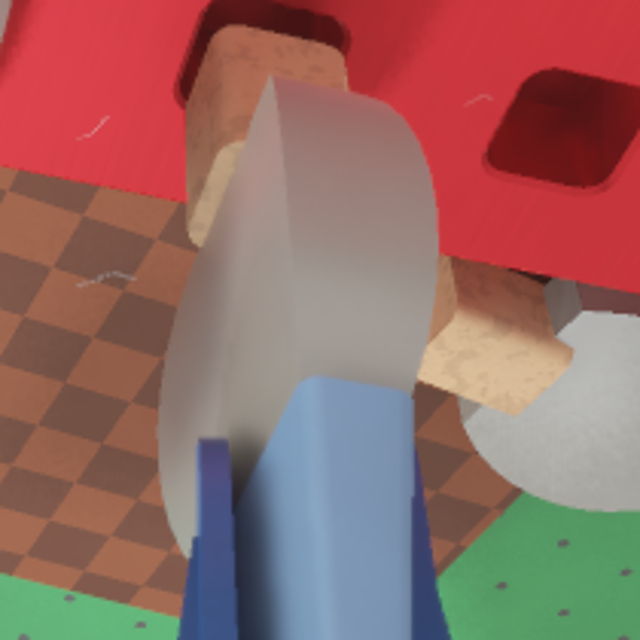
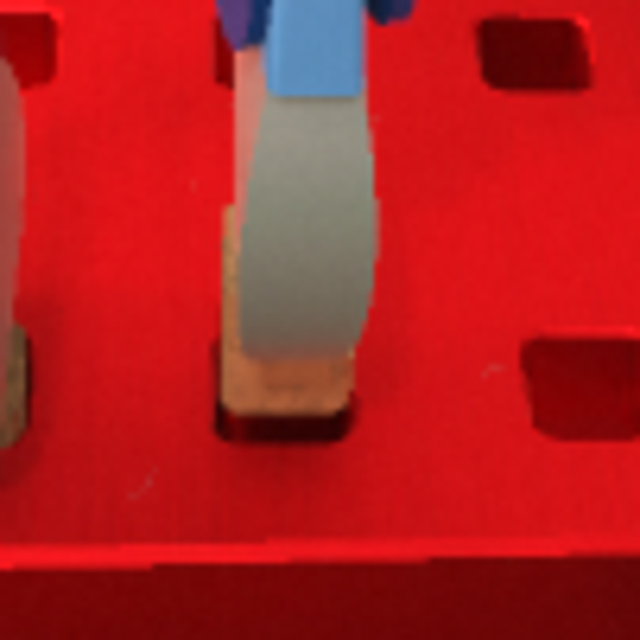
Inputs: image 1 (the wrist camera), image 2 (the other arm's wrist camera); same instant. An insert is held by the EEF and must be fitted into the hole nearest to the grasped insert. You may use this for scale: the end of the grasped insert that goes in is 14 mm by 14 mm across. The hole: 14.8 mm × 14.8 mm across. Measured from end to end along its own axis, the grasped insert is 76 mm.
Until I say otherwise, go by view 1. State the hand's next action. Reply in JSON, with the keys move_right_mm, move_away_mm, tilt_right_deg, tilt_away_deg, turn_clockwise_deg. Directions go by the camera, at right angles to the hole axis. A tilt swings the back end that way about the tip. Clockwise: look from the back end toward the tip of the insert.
{"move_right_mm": 0.0, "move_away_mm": 0.1, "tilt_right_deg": 0, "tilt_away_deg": 0, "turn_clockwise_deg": 0}

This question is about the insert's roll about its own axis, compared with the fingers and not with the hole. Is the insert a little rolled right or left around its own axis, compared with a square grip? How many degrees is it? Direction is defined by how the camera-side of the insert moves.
Right, 15 deg

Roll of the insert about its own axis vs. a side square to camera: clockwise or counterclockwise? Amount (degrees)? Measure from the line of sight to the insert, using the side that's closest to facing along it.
Clockwise, 22 deg
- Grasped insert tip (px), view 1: [263, 86]
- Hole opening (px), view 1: [261, 66]
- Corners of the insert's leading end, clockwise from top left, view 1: [219, 20], [347, 49], [303, 146], [182, 121]
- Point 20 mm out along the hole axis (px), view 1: [272, 197]
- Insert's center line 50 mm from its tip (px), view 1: [298, 479]
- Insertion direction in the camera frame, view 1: [-0.02, -0.70, 0.72]
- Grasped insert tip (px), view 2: [283, 364]
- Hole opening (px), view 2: [282, 385]
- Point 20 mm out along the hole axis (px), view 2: [290, 256]
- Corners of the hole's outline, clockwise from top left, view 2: [214, 334], [345, 332], [352, 439], [214, 441]
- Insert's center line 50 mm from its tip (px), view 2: [309, 9]
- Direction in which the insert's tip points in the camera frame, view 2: [-0.10, 0.81, 0.58]
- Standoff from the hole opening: 3.3 mm
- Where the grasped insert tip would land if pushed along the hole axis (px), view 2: [282, 384]
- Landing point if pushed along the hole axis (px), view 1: [261, 66]
